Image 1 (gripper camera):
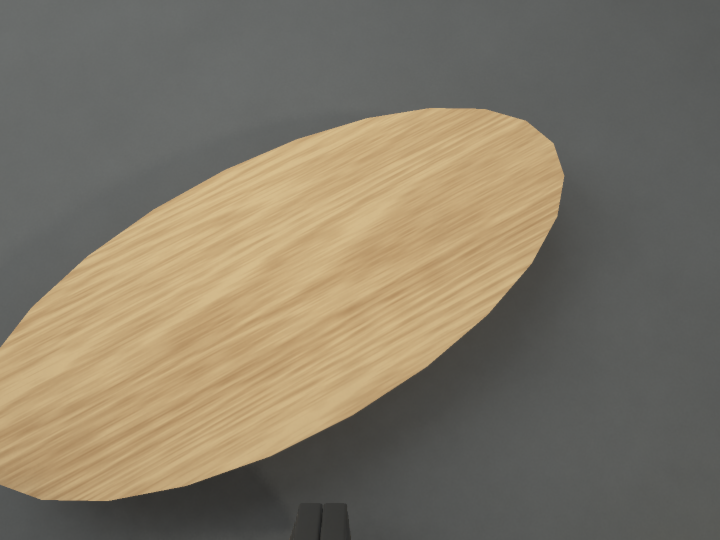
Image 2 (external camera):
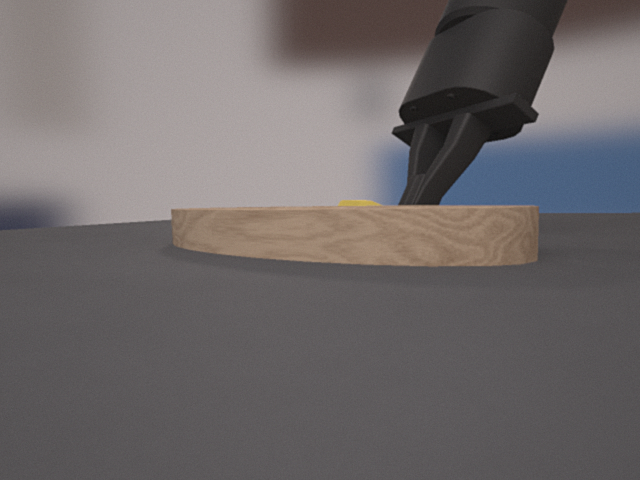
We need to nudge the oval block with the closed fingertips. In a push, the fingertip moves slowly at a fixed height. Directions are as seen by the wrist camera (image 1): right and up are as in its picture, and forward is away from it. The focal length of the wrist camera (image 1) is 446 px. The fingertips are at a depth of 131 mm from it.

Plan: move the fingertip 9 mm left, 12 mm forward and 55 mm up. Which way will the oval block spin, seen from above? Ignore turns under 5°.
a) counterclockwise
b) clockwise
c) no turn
c

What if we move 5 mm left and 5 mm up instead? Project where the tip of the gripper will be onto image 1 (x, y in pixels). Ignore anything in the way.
[307, 511]

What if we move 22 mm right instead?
[399, 528]
